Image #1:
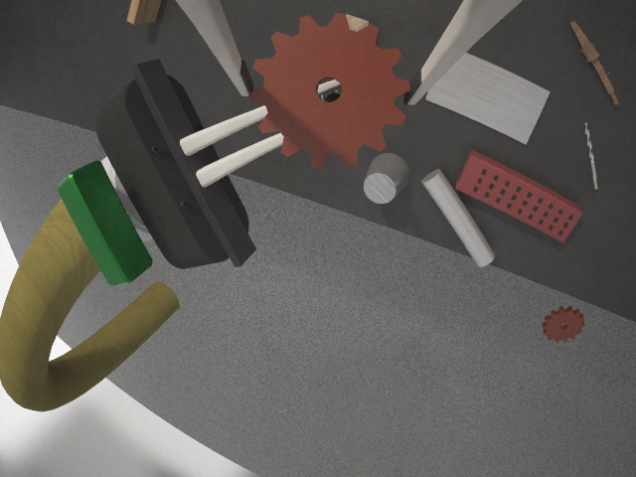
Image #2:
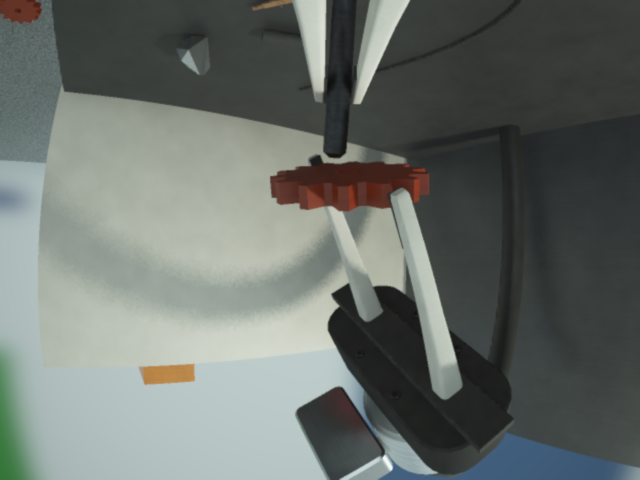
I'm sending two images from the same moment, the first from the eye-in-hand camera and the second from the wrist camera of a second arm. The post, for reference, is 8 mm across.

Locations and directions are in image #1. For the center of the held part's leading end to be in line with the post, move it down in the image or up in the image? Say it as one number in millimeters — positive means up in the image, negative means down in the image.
-5.0
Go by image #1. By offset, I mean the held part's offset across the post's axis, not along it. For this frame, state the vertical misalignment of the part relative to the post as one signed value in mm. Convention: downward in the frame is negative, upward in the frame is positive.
+5.0 mm
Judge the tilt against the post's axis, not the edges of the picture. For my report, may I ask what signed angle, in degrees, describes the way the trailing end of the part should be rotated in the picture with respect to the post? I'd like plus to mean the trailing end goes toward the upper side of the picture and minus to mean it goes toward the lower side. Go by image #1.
-5°
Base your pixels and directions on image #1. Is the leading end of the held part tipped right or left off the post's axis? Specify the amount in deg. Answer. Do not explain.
right, 5°
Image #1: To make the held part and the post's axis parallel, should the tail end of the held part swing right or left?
right
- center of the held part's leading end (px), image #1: (330, 90)
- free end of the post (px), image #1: (335, 103)
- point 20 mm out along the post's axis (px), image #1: (337, 107)
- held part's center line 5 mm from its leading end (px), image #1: (329, 89)
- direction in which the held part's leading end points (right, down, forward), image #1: [0.09, -0.34, 0.94]
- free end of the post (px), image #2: (334, 157)
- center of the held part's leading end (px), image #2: (349, 171)
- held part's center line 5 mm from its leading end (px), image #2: (349, 185)
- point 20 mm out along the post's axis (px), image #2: (330, 213)
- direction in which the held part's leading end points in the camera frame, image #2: [-0.06, -0.94, -0.33]
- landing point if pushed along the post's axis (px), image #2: (350, 158)
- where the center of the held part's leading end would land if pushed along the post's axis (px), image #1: (329, 90)
